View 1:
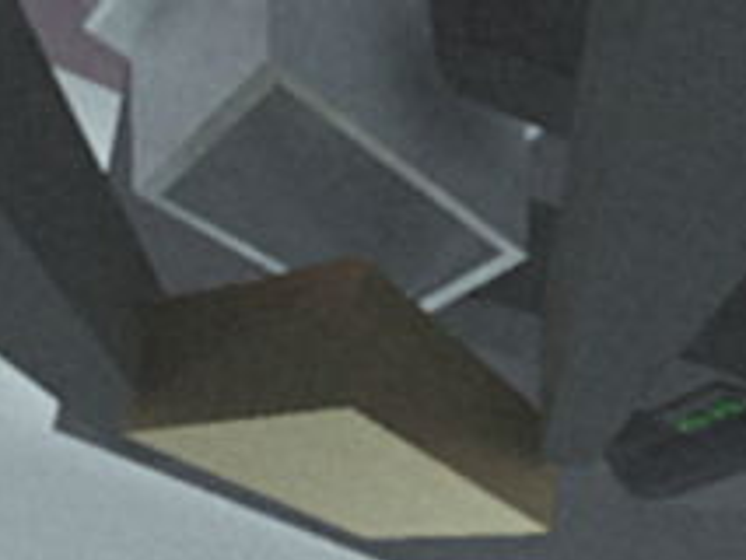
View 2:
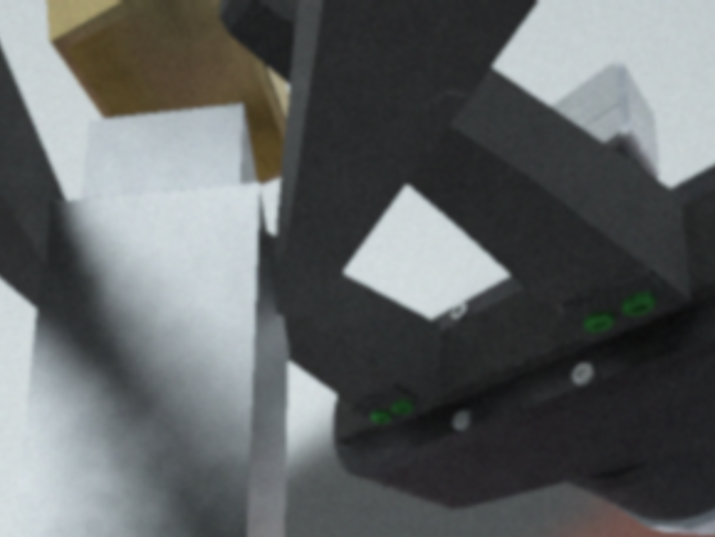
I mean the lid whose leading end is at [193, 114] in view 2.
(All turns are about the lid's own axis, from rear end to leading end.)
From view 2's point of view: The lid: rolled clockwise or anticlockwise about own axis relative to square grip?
Clockwise
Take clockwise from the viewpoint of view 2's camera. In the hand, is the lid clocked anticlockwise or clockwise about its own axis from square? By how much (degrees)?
31° clockwise
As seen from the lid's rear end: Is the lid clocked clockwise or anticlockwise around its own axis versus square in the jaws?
Anticlockwise
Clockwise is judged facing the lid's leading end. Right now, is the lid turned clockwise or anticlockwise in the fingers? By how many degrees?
31° clockwise
